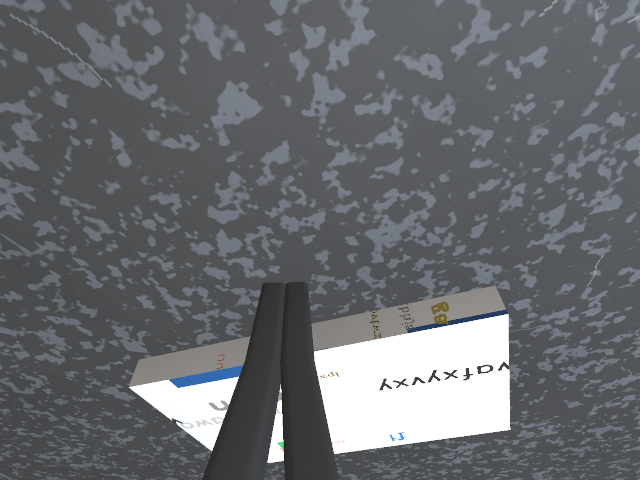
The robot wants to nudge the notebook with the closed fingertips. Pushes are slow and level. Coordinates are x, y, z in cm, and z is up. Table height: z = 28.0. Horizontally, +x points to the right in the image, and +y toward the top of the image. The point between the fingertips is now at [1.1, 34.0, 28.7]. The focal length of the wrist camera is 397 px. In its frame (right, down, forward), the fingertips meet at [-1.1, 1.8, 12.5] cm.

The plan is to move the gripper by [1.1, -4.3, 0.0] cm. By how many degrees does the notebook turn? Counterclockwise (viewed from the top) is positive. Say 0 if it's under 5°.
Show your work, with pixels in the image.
The push goes from [286, 295] to [320, 367].
In the image, it goes mostly down.
The center of mass is at [335, 396].
The push's line passes through the center of mass.
Pushing down, through the center of mass, slides it with almost no turn.
Answer: 0
